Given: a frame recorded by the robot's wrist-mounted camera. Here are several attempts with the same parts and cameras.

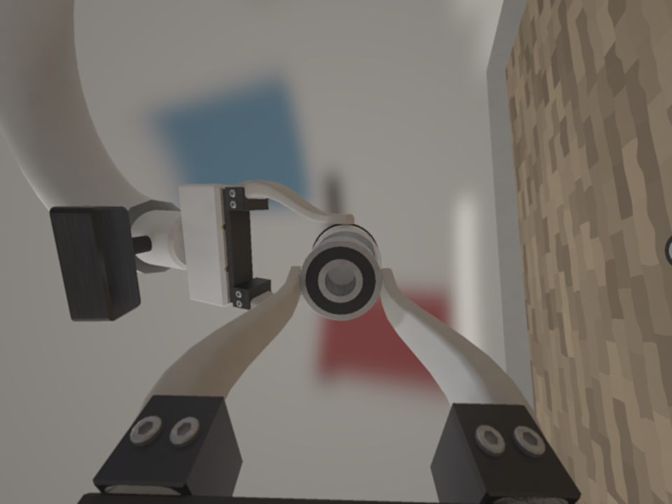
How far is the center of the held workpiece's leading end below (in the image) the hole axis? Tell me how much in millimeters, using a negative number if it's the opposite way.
1
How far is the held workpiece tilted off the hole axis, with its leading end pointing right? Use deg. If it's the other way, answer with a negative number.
2
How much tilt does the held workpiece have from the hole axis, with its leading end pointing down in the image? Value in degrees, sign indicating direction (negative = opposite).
3

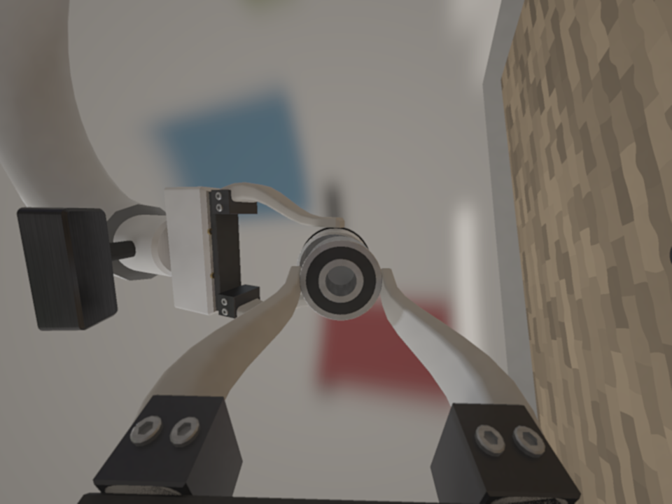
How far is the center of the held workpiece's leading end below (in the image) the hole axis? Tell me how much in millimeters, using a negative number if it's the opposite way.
0
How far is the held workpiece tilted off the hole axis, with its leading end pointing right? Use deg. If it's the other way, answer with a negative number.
-1
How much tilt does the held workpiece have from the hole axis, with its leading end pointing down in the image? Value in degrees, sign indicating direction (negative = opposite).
1
